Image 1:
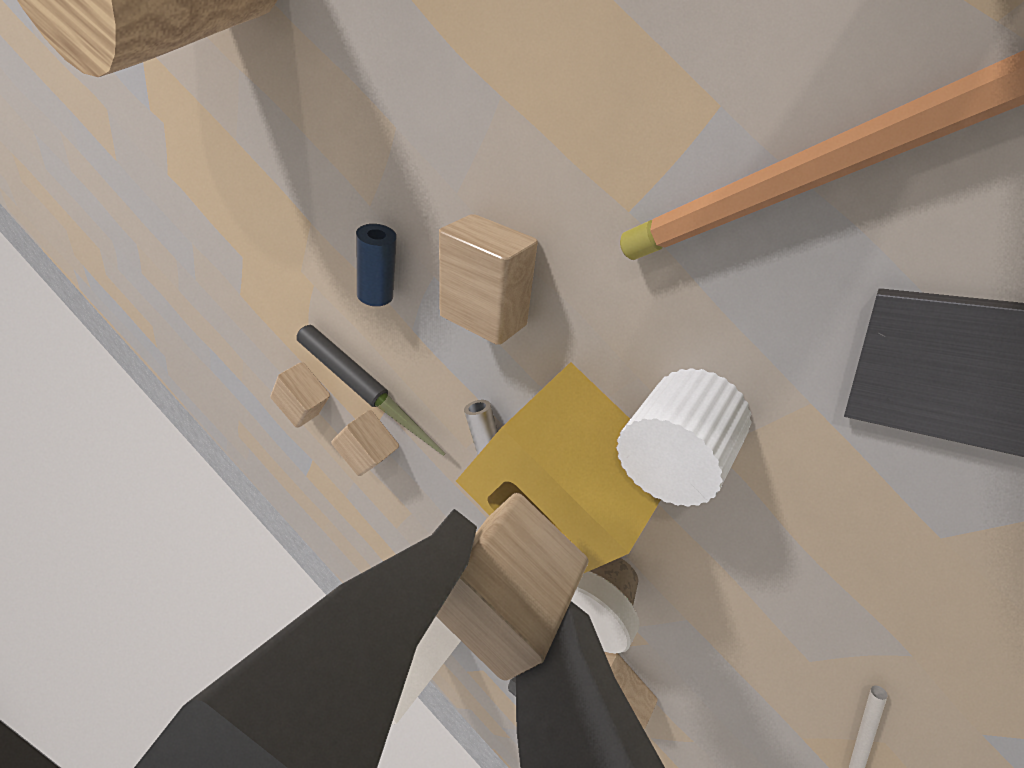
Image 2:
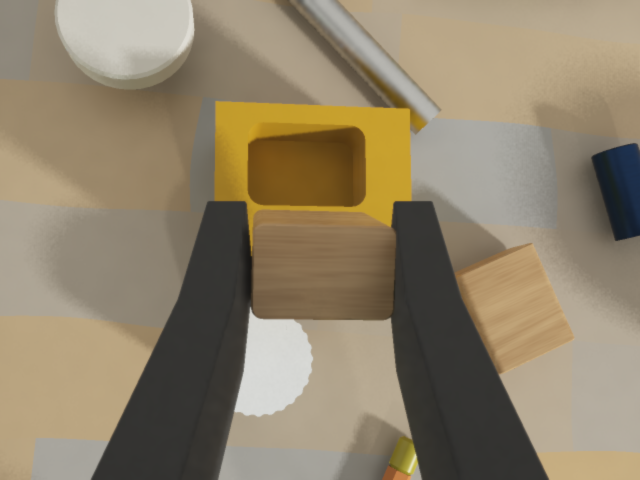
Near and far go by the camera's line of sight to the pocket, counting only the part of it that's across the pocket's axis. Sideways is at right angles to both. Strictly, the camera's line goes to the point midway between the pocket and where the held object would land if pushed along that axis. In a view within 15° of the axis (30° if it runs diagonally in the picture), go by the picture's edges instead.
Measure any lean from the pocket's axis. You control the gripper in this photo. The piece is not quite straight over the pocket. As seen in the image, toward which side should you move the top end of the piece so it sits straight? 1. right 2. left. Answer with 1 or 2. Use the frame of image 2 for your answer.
1
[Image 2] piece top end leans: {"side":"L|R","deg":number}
{"side":"L","deg":2}
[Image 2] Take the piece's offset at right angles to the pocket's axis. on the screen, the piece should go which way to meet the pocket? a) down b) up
b
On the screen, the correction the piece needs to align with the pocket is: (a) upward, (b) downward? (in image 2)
(a) upward
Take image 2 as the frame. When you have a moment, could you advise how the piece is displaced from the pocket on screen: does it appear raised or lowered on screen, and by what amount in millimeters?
Lowered, 25.3 mm
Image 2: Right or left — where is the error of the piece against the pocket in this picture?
Left
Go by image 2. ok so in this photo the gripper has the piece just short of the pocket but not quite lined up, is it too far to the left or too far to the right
too far to the left
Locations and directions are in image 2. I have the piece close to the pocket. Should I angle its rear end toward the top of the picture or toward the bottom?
Top
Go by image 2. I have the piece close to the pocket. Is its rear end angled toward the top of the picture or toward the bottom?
Bottom
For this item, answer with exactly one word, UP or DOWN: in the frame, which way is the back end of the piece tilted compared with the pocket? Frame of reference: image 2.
DOWN
